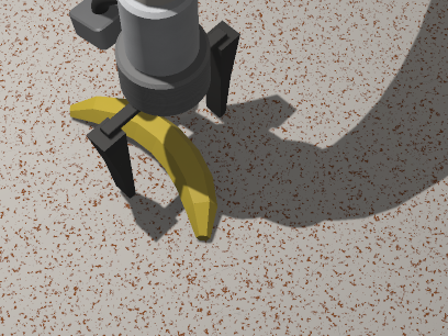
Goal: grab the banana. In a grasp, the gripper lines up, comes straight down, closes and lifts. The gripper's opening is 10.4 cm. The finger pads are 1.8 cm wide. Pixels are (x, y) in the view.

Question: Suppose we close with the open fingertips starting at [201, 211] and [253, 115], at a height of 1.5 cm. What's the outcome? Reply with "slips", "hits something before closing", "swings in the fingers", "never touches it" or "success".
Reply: hits something before closing
